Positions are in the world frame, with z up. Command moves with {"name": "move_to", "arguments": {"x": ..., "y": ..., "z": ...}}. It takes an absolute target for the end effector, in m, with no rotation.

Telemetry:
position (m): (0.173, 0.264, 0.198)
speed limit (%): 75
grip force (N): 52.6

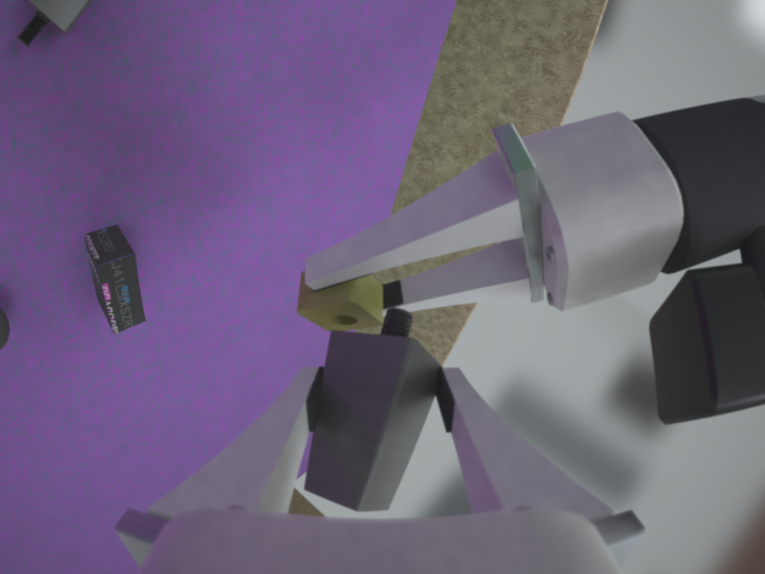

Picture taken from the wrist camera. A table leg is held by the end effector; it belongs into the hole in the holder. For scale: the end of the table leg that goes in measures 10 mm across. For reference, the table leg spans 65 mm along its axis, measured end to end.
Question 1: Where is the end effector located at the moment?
(0.173, 0.264, 0.198)
